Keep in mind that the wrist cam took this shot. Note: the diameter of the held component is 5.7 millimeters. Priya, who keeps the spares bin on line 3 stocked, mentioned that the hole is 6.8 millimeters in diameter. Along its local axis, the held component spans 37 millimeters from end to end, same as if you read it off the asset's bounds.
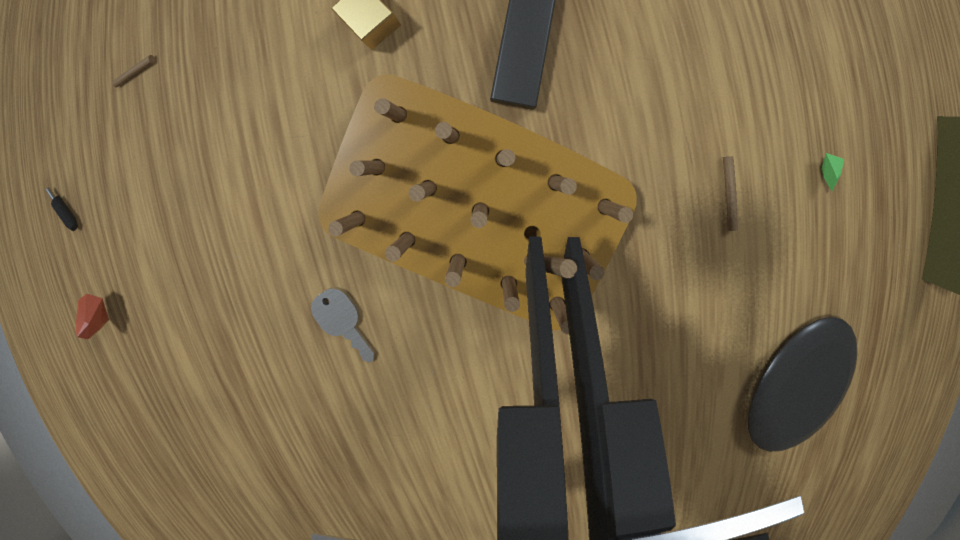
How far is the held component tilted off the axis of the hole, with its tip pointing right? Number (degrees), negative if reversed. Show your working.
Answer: Tip at [531, 260]
30 mm back along its center line: [559, 266]
If it were straight, that would be at [540, 283]
The difference has a component of 19.0 px right
At about 3.06 px/mm, that's 19.0 / 3.06 = 6.2 mm
Its rear end leans asin(6.2 / 30) = 12° that way, so its tip points left
Answer: -12
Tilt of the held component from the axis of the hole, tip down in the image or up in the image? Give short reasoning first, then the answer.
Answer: Tip at [531, 260]
30 mm back along its center line: [559, 266]
If it were straight, that would be at [540, 283]
The difference has a component of 15.4 px up in the image
At about 2.99 px/mm, that's 15.4 / 2.99 = 5.2 mm
Its rear end leans asin(5.2 / 30) = 10° that way, so its tip points down in the image
Answer: down
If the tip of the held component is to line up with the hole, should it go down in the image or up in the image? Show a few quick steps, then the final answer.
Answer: Tip at [531, 260], hole at [532, 234]
Gap along the axis ≈ 10.2 mm
Pushed straight in, it lands at [528, 255]
Its miss has a component of 21.0 px down in the image
Scale that way ≈ 2.36 px/mm
Offset = 21.0 / 2.36 = 8.9 mm
Answer: up
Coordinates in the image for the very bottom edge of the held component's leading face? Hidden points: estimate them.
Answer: [531, 268]
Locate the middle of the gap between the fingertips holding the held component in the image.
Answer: [551, 255]
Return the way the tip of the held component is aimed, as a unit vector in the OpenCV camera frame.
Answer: [-0.21, -0.08, 0.97]
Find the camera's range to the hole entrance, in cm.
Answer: 16.6 cm
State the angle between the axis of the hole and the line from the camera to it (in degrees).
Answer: 12 deg
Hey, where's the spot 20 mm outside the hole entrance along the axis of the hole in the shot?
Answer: [538, 243]
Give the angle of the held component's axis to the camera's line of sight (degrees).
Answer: 18 deg
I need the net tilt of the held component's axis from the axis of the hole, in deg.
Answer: 16 deg
